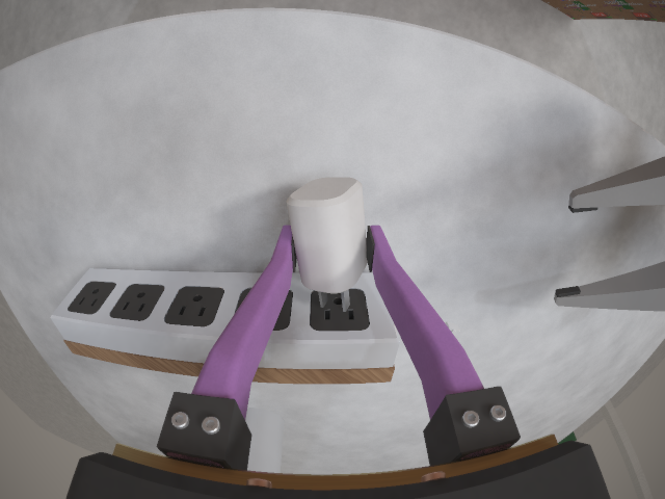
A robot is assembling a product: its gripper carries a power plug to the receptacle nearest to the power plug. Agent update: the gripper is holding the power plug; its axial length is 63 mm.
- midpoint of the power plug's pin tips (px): [339, 300]
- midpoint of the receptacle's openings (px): [338, 308]
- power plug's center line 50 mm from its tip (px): [328, 214]
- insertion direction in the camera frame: [0.00, 0.84, 0.54]
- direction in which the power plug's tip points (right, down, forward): [0.13, 0.87, 0.47]

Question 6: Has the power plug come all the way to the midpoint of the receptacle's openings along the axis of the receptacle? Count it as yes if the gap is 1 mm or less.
no
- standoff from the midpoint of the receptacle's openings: 6 mm
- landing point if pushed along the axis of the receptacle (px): [338, 308]

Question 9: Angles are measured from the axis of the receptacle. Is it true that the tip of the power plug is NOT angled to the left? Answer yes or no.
yes

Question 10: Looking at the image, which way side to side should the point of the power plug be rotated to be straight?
Left

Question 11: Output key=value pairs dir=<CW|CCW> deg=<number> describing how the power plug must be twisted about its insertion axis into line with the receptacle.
dir=CCW deg=25

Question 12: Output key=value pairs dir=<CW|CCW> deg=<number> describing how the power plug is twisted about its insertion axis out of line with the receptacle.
dir=CW deg=25

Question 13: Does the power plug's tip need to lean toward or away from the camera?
It needs to lean away from the camera.
